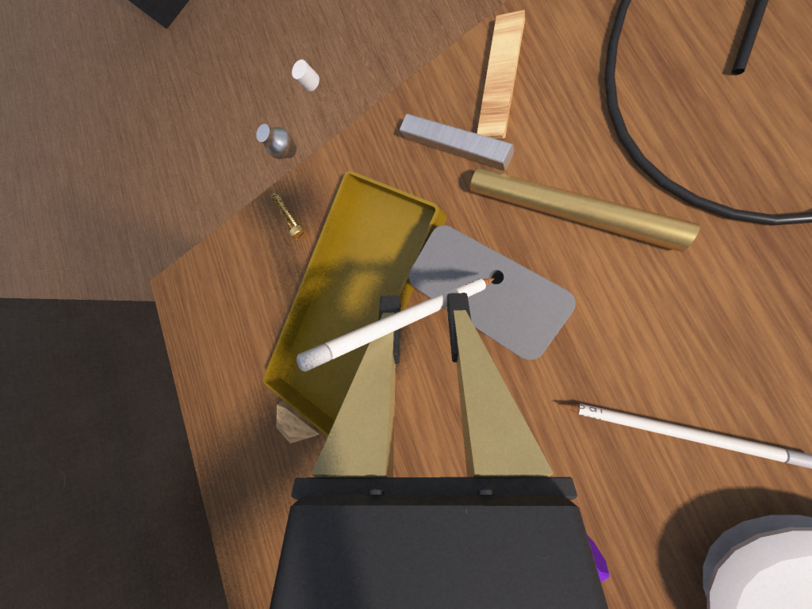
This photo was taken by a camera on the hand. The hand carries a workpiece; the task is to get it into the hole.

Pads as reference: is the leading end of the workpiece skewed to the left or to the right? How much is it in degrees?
48° right

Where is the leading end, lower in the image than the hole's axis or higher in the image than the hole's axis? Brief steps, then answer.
Leading end at [493, 278], hole at [496, 277]
Gap along the axis ≈ 13.6 mm
Pushed straight in, it lands at [496, 280]
Its miss has a component of 3.5 px toward the bottom of the picture
Scale that way ≈ 1.52 px/mm
Offset = 3.5 / 1.52 = 2.3 mm
=> lower

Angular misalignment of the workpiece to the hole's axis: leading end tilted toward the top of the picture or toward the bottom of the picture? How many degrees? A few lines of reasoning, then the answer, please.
Leading end at [493, 278]
50 mm back along its center line: [436, 303]
If it were straight, that would be at [478, 268]
The difference has a component of 32.3 px toward the bottom of the picture
At about 2.02 px/mm, that's 32.3 / 2.02 = 16.0 mm
Its rear end leans asin(16.0 / 50) = 19° that way, so its leading end points toward the top of the picture
=> 19° up

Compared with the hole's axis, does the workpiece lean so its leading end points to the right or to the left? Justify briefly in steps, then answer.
Leading end at [493, 278]
50 mm back along its center line: [436, 303]
If it were straight, that would be at [478, 268]
The difference has a component of 46.9 px to the left
At about 1.98 px/mm, that's 46.9 / 1.98 = 23.7 mm
Its rear end leans asin(23.7 / 50) = 28° that way, so its leading end points to the right
=> right

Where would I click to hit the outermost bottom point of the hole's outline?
[496, 284]

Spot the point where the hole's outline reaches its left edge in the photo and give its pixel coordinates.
[488, 277]

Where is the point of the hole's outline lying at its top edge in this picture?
[496, 269]

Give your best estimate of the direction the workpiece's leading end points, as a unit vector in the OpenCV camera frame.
[0.76, -0.31, 0.57]
